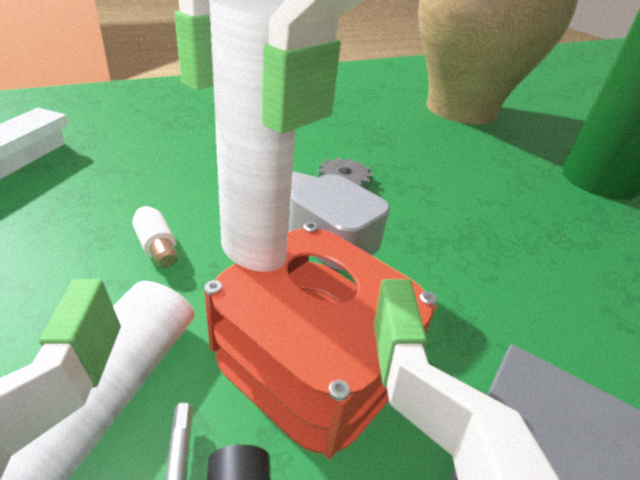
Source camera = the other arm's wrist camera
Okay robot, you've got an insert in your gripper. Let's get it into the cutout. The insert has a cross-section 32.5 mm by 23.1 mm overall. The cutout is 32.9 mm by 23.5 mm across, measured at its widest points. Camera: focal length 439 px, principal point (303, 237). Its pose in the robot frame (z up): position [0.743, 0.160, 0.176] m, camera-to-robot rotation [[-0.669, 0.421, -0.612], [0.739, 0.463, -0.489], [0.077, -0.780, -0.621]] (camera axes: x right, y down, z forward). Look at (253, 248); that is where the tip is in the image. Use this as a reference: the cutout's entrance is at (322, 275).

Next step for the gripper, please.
Move the insert 29.6 mm to the right and 11.8 mm toward the viewer. Then slide it straight in.

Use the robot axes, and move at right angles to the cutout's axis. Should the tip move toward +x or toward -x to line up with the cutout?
-x

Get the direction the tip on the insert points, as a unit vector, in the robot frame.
[0.00, 0.00, -1.00]

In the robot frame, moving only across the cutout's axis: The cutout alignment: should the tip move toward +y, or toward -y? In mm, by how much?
+y, 30.1 mm

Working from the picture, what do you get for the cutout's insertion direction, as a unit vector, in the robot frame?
[0.00, 0.00, -1.00]
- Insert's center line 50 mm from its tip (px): (254, 141)
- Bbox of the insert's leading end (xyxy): [221, 227, 286, 271]
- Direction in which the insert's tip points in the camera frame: [-0.08, 0.78, 0.62]
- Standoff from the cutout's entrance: 2.1 mm
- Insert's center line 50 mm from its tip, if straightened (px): (254, 141)
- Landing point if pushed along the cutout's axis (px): (253, 252)
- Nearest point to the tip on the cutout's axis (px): (322, 272)
